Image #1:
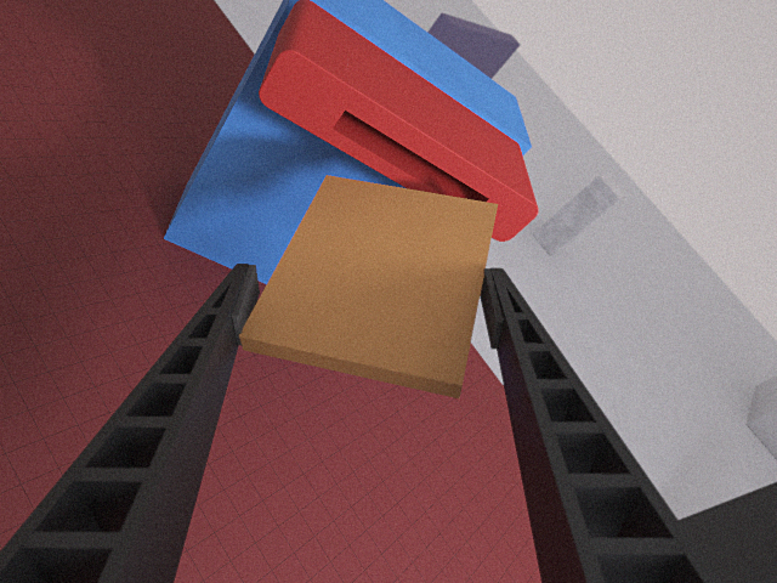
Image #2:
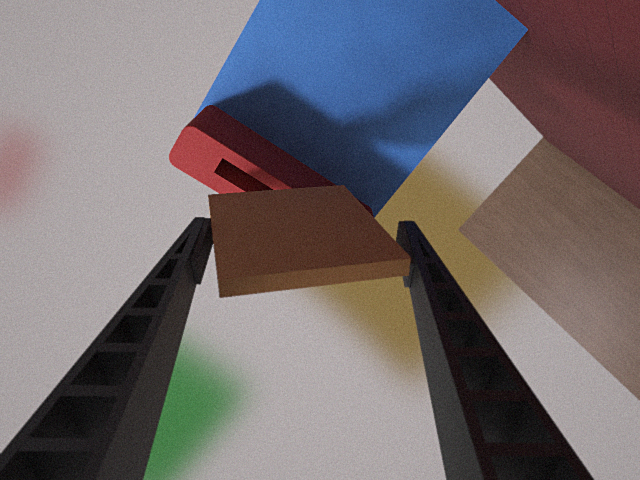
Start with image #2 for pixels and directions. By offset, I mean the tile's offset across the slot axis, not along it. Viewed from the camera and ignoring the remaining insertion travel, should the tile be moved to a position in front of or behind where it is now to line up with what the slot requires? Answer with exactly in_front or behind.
behind
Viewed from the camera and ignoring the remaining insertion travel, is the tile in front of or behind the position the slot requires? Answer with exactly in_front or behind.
in_front
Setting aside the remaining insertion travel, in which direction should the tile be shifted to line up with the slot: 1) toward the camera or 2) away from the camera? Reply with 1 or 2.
2
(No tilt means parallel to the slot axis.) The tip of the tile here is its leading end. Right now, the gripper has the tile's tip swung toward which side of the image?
Left
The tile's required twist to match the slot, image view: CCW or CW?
CW
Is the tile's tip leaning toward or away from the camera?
It's leaning away from the camera.
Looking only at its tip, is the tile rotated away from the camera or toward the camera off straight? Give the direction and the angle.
Away from the camera, 5°
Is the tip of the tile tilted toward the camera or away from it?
away
